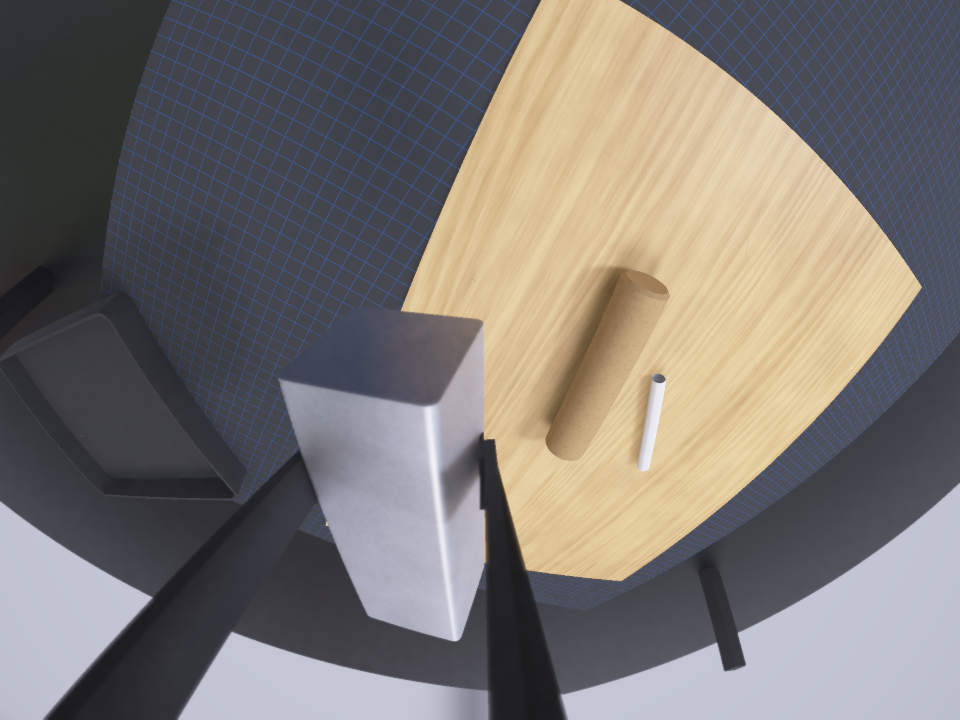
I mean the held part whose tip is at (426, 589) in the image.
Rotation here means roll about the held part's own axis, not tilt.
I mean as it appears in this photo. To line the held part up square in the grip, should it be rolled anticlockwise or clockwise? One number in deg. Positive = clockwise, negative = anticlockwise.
-15
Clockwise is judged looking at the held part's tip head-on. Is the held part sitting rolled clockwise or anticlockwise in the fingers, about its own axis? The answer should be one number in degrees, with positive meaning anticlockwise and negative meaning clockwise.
15
